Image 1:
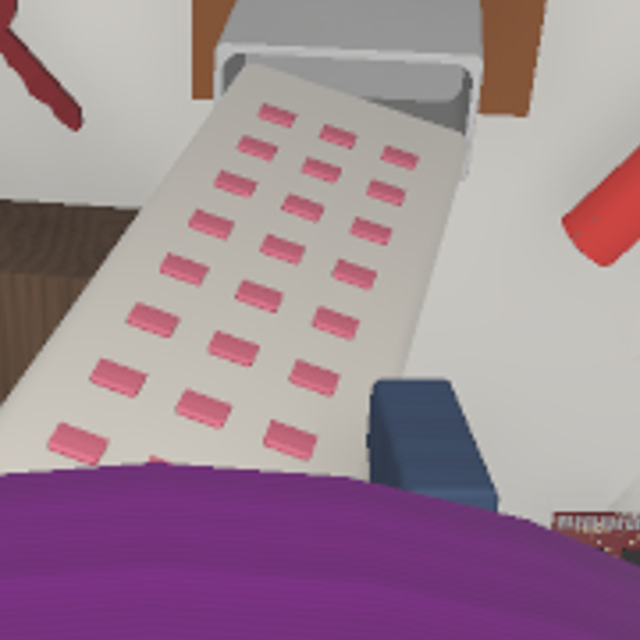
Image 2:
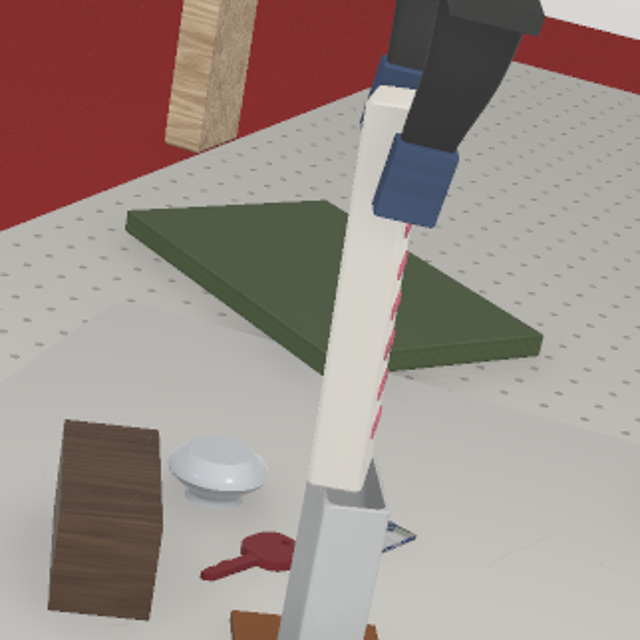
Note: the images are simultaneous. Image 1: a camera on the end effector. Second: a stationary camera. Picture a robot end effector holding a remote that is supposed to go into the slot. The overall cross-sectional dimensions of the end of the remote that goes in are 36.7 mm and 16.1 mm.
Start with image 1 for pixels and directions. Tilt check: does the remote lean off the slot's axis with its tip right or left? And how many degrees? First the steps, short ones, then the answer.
Tip at (342, 144)
50 mm back along its center line: (269, 295)
If it were straight, that would be at (315, 296)
The difference has a component of 45.6 px left
At about 7.96 px/mm, that's 45.6 / 7.96 = 5.7 mm
Its back end leans asin(5.7 / 50) = 7° that way, so its tip points right
Final answer: Right, 7°

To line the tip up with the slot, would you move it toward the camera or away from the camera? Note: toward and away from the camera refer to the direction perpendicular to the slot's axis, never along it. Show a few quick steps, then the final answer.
Image 1: tip at (342, 144), slot at (342, 114)
Image 2: tip at (339, 471), slot at (350, 478)
Let g be the gap along the axis, d the offset away from image 1's camera, and s the offset to the right in image 1
s ≈ 0.8 mm
In image 1 it looks 4.3 mm out along the axis: 0.35 g + 0.94 d = 4.3
In image 2 it looks 1.6 mm out along the axis: 0.91 g - 0.04 d - 0.42 s = 1.6
Solving: g = 2.3 mm, d = 3.7 mm
Final answer: Toward

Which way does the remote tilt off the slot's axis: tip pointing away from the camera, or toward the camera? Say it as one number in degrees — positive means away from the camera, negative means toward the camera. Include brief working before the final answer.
If it were straight, the remote would be seen about 22° from end-on
It's seen about 24° from end-on
Its back end leans 24 - 22 = 2° away from the camera, so its tip points toward the camera
Final answer: -2

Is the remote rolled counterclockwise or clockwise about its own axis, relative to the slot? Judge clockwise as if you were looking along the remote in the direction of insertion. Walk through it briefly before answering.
Across its tip, its midline runs from (235, 107) to (450, 181)
Matched to the slot, that would run from (232, 132) to (457, 156)
So it's rolled about 13° clockwise
Final answer: Clockwise

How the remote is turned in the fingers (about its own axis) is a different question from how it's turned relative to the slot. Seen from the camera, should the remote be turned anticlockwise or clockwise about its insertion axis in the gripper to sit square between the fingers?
Anticlockwise

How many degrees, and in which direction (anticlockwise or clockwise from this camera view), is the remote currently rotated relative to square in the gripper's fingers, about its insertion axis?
13°, clockwise

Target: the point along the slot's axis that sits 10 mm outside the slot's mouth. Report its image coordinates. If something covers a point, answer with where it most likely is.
(338, 139)

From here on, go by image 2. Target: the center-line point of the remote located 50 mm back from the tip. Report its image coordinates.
(366, 310)

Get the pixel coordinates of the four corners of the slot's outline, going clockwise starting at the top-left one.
(317, 448), (372, 455), (386, 510), (328, 504)

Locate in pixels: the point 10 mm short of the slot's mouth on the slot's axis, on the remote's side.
(356, 449)

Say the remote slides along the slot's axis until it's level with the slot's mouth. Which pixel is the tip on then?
(338, 478)

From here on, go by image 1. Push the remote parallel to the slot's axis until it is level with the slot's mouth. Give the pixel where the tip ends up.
(343, 138)
